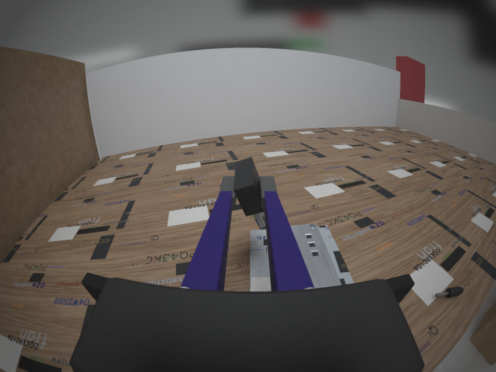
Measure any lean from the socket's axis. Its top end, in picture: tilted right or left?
left
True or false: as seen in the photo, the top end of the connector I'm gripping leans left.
True
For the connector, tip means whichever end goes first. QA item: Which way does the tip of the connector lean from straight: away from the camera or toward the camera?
The tip leans 12° away from the camera.
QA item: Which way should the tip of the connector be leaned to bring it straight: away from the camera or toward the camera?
The tip should be leaned 12° toward the camera.
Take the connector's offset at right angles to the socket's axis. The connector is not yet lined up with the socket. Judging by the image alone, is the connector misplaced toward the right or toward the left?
Toward the left
